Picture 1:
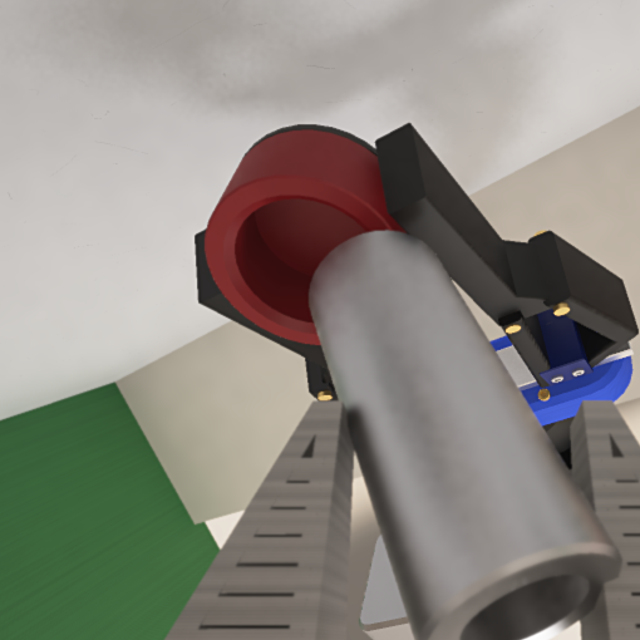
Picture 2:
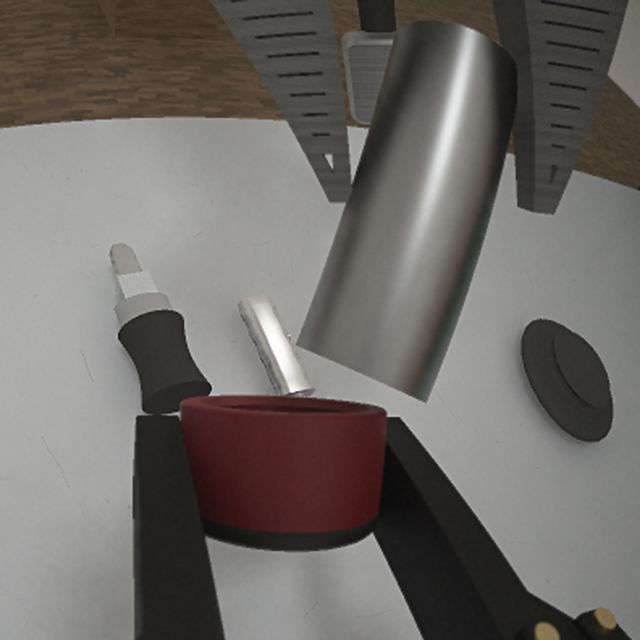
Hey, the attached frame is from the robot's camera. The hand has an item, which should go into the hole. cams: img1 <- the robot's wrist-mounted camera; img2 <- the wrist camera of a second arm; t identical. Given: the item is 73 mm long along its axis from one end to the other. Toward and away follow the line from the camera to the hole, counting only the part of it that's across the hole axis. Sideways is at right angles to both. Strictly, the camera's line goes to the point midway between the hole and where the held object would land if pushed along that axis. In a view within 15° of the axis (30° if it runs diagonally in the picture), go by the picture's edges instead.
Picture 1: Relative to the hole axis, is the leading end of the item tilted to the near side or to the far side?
far side
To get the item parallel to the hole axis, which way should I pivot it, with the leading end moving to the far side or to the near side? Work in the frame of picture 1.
near side
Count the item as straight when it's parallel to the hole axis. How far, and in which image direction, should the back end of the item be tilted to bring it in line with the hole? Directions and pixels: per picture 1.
19° to the left
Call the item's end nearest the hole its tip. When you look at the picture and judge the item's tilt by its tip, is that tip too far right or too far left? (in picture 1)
The tip is too far left.
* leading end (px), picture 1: (379, 294)
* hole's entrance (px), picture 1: (308, 272)
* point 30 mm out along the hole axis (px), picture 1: (279, 370)
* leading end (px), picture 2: (361, 373)
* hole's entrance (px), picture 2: (283, 403)
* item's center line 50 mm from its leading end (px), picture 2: (437, 145)
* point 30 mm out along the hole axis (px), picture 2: (284, 255)
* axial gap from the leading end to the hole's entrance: 6.8 mm
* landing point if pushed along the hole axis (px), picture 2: (359, 408)
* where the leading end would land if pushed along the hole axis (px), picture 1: (382, 274)
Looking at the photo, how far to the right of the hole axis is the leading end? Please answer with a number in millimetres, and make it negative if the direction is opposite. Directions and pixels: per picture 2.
15.5
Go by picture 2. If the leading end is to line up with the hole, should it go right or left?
left
